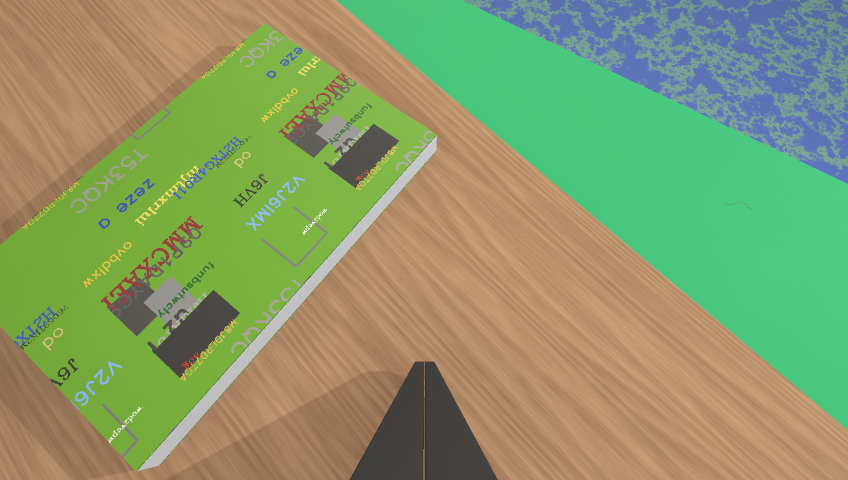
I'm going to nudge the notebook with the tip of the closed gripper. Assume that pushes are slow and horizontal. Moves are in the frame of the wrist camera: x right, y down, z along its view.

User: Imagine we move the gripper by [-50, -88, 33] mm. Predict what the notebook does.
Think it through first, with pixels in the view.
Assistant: The push goes from [424, 371] to [302, 132].
In the view, it goes mostly up.
The center of mass is at [220, 209].
The push's line passes right of the center of mass.
Pushing up, right of the center of mass, turns it counterclockwise.
Answer: It slides, and turns counterclockwise by about 30° (seen from above).
